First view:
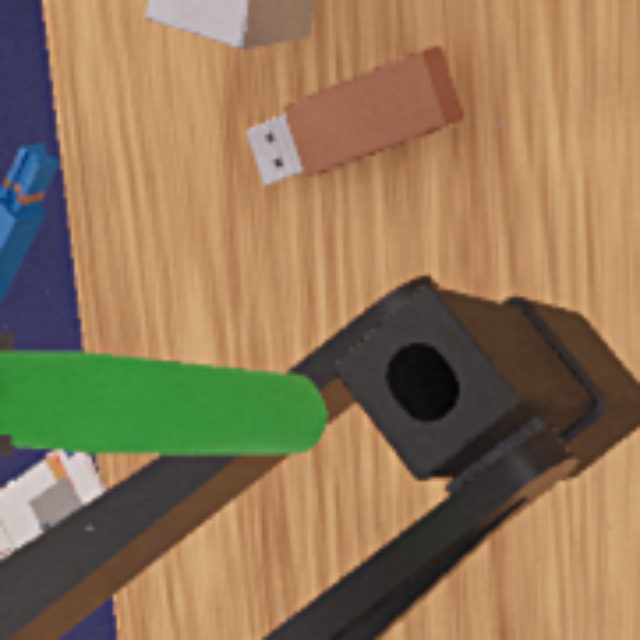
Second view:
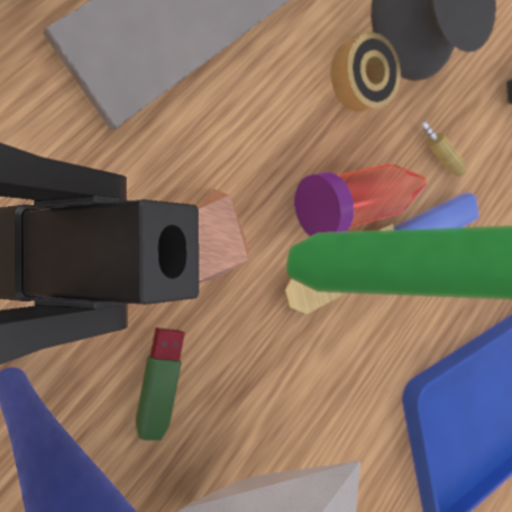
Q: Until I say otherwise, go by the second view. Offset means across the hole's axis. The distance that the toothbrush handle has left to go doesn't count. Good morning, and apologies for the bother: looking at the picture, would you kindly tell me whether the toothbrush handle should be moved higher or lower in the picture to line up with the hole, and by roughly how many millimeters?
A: Higher, by 2 mm

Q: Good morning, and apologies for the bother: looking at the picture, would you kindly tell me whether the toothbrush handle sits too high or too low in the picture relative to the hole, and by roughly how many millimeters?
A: Too low, by 2 mm

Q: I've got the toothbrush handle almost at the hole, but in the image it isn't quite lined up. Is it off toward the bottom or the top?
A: bottom

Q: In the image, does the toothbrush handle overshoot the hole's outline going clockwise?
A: Yes.

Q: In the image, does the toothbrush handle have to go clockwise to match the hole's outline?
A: No.

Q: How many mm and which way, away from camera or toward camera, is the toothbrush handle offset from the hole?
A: 5 mm toward the camera.

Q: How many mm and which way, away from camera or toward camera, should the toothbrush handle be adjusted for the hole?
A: 5 mm away from the camera.
